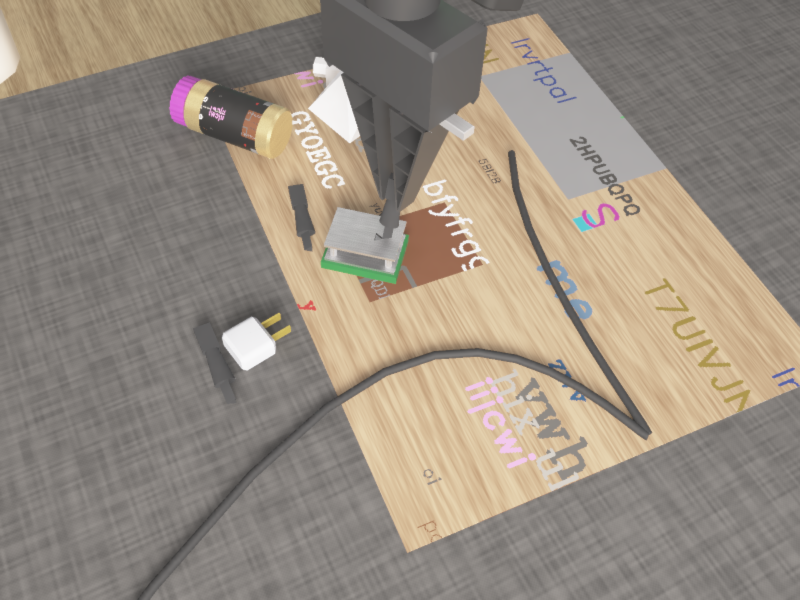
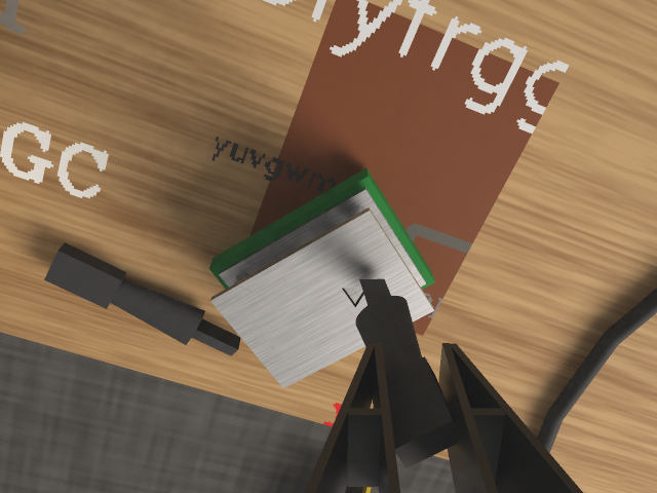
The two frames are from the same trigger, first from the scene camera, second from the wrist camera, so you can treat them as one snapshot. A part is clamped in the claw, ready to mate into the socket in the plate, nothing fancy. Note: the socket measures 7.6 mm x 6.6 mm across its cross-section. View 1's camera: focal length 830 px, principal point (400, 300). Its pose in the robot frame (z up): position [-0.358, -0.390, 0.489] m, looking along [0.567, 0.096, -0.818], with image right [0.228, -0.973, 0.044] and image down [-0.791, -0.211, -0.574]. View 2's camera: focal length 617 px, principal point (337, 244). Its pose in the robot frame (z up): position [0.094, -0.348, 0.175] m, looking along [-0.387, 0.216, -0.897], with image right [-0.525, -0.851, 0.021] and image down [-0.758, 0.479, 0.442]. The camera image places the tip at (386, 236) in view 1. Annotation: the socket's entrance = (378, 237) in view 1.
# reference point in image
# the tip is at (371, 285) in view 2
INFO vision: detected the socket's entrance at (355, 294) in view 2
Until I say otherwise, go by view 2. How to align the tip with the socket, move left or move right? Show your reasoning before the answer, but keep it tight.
Tip at (371, 285), socket at (355, 294)
Gap along the axis ≈ 1.8 mm
Pushed straight in, it lands at (370, 282)
Its miss has a component of 16.9 px right
Scale that way ≈ 3.56 px/mm
Offset = 16.9 / 3.56 = 4.7 mm
So: left
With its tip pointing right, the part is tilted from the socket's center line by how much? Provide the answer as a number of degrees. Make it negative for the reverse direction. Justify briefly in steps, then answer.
Tip at (371, 285)
50 mm back along its center line: (412, 399)
If it were straight, that would be at (388, 408)
The difference has a component of 24.8 px right
At about 4.91 px/mm, that's 24.8 / 4.91 = 5.1 mm
Its tail end leans asin(5.1 / 50) = 6° that way, so its tip points left
So: -6
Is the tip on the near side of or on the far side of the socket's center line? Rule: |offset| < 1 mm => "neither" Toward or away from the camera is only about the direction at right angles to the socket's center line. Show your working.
View 2: tip at (371, 285), socket at (355, 294)
View 1: tip at (386, 236), socket at (378, 237)
Let g be the gap along the axis, d the offset away from view 2's camera, and s the offset to the right in view 2
s ≈ 4.8 mm
In view 2 it looks -2.1 mm out along the axis: 0.51 g + 0.86 d - 0.02 s = -2.1
In view 1 it looks 1.0 mm out along the axis: 0.63 g - 0.61 d - 0.47 s = 1.0
Solving: g = 1.8 mm, d = -3.4 mm
So: near side
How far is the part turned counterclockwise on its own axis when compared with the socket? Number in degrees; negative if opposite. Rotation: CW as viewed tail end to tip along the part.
-4
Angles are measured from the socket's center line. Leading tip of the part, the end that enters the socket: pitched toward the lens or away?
Away
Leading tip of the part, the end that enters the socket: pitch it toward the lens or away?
Toward the lens
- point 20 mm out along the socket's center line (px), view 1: (378, 219)
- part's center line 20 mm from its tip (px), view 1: (389, 219)
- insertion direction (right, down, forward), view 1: [-0.04, 0.57, 0.82]
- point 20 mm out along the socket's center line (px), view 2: (358, 335)
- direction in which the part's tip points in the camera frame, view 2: [-0.12, -0.40, 0.91]
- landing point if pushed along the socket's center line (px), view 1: (386, 237)
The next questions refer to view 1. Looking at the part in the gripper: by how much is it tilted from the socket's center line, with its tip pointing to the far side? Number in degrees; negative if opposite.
2
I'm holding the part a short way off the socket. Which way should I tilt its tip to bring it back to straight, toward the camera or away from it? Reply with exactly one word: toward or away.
toward
